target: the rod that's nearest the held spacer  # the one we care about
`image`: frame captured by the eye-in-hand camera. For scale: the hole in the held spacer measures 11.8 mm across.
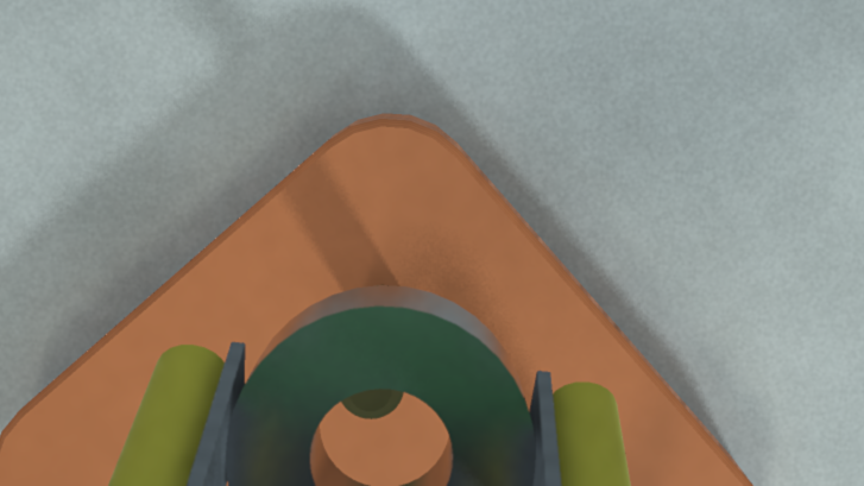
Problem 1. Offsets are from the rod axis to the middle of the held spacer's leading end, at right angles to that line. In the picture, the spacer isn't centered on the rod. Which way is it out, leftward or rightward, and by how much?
Rightward, 2 mm
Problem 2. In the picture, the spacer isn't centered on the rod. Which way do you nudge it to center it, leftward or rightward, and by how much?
Leftward, 2 mm
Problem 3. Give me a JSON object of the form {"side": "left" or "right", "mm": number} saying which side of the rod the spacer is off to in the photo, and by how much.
{"side": "right", "mm": 2}
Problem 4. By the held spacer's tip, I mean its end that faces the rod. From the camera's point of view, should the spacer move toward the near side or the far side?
Toward the near side.
